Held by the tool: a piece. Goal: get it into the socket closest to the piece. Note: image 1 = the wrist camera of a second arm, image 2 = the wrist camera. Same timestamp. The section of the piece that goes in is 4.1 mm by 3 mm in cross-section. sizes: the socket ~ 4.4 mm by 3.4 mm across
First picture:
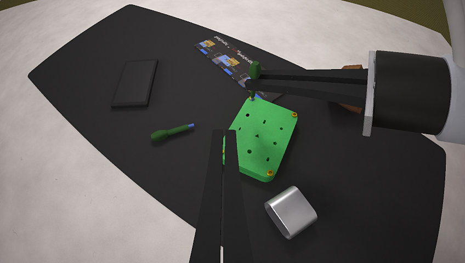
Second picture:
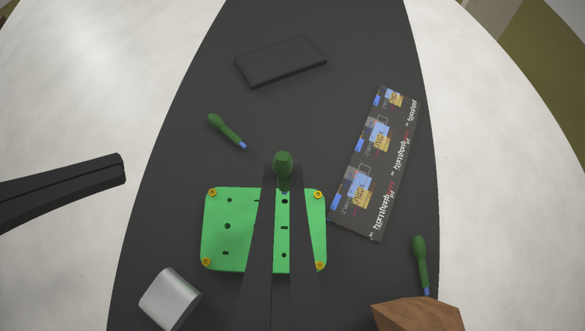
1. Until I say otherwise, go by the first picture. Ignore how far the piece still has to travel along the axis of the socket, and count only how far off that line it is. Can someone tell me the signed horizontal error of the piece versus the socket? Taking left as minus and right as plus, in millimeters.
+3 mm
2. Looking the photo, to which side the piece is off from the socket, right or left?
Right
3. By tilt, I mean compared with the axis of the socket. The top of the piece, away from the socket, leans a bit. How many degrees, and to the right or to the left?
3° to the left
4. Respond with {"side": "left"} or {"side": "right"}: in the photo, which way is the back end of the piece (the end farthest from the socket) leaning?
{"side": "left"}
